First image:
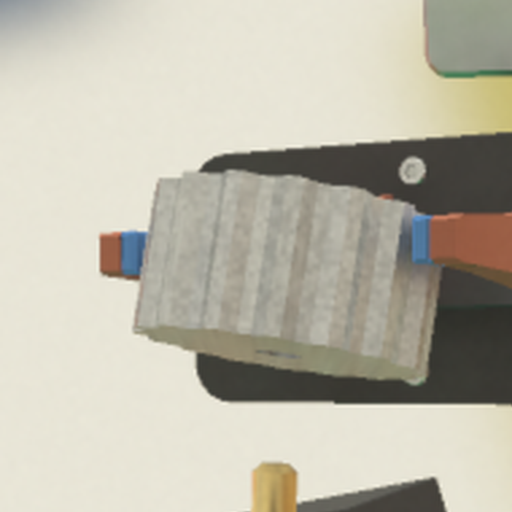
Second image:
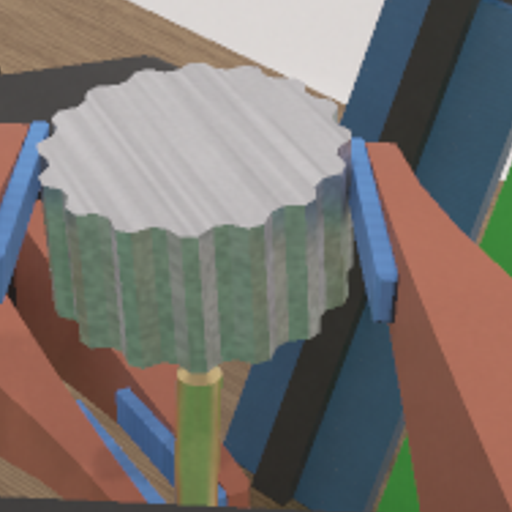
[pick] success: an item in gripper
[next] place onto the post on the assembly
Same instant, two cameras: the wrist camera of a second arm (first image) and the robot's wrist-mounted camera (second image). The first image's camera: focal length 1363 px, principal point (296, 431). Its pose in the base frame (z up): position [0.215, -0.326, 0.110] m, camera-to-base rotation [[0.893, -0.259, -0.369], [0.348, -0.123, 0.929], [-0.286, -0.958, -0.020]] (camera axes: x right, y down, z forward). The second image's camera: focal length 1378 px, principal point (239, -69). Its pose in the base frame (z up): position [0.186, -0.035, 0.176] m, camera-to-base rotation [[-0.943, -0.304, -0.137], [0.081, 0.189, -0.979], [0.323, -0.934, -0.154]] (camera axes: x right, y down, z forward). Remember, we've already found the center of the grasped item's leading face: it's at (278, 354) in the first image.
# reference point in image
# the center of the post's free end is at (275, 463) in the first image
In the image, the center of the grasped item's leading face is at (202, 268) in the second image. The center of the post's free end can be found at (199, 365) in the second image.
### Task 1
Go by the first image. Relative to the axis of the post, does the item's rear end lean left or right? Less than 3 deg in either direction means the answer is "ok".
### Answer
right
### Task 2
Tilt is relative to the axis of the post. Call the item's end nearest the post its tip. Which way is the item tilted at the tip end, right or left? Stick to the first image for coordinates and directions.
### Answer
Left
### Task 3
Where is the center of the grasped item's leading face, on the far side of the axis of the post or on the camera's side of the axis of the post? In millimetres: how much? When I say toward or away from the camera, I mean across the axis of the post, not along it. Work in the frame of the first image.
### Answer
0.1 mm to the far side
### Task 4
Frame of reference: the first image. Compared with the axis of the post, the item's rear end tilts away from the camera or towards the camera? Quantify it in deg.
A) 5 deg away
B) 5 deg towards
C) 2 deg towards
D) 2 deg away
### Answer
A
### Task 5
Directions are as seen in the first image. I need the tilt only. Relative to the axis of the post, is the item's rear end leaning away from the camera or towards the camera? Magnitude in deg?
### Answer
5 deg away
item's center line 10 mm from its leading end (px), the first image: (291, 268)
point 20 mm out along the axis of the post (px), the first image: (279, 289)
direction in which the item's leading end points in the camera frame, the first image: [-0.15, 0.99, -0.05]
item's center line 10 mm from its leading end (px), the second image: (197, 193)
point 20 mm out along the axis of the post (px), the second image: (203, 207)
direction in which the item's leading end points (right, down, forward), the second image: [0.04, 0.91, 0.40]
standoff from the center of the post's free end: 12.6 mm
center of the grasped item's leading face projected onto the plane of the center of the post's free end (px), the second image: (199, 366)
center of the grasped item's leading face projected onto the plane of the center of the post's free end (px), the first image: (275, 463)
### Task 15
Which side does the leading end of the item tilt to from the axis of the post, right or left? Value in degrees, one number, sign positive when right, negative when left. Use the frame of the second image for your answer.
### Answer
4
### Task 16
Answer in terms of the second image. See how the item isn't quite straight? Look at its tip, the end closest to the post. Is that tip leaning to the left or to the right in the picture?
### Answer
Right
